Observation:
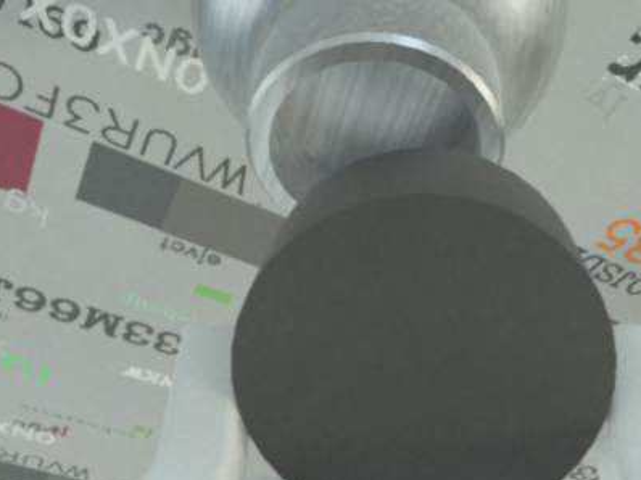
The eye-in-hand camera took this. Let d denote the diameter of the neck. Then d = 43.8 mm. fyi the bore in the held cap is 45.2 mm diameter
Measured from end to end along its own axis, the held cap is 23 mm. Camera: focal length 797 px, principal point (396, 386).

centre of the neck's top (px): (375, 155)
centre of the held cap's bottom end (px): (422, 310)
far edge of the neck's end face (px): (376, 243)
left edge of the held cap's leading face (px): (262, 306)
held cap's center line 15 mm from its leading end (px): (422, 354)
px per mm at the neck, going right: 5.9
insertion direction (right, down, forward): [0.01, -0.83, 0.56]
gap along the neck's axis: 0.0285 m
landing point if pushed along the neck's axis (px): (421, 185)
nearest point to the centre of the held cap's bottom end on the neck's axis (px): (370, 282)
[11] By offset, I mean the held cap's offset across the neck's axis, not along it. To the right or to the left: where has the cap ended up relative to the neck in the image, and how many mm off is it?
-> To the right, 8.0 mm
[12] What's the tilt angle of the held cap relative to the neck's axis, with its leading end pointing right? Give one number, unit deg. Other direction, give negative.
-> 1
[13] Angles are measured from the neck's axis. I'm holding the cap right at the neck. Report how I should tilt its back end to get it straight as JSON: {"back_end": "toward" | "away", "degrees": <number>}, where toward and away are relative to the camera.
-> {"back_end": "away", "degrees": 26}
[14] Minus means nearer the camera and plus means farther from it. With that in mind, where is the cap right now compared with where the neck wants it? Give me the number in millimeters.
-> +6.4 mm
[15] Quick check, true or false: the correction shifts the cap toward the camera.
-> True
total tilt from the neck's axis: 27 deg
